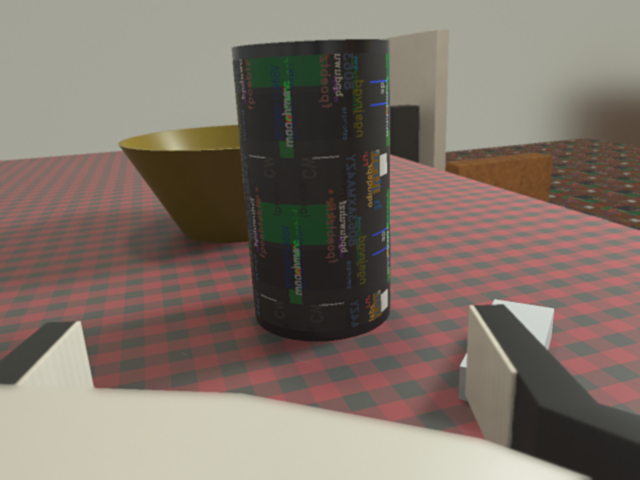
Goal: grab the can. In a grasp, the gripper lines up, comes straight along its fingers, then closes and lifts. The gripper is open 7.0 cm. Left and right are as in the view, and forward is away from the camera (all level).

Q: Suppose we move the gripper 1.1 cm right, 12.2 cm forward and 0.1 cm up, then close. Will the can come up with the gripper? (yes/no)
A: no

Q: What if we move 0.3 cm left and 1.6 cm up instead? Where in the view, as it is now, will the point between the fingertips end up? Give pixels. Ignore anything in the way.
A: [255, 279]
